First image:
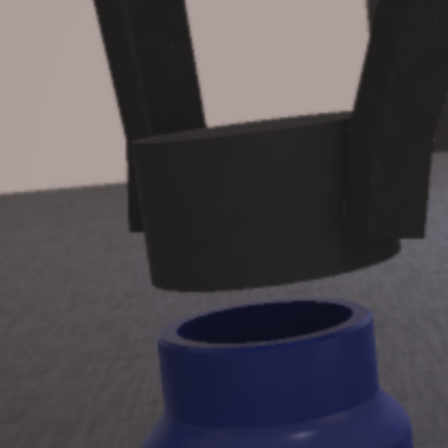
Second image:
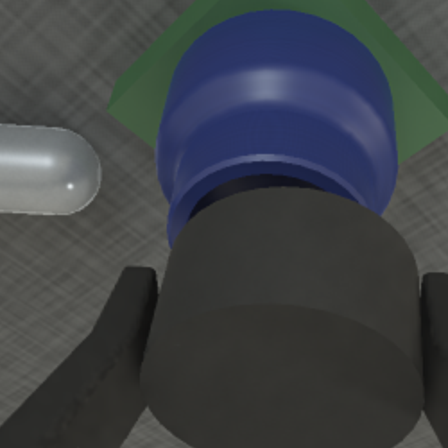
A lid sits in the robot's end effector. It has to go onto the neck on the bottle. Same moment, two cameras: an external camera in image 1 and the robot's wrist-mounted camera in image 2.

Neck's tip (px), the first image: (265, 321)
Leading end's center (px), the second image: (293, 285)
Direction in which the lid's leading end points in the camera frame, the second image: [0.06, -0.76, 0.64]

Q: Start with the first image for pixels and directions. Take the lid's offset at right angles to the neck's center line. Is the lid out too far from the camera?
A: No

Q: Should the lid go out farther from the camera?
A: Yes
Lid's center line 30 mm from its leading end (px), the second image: (282, 394)
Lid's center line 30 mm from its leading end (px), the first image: (259, 130)
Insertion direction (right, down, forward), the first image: [0.08, 0.99, 0.13]
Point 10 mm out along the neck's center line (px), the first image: (260, 277)
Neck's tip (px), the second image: (271, 243)
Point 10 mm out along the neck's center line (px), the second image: (269, 273)
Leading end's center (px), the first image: (277, 264)

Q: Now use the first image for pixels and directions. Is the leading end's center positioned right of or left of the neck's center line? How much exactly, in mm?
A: Right, 3.9 mm
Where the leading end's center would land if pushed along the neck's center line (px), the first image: (283, 322)
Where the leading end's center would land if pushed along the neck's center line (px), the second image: (294, 244)
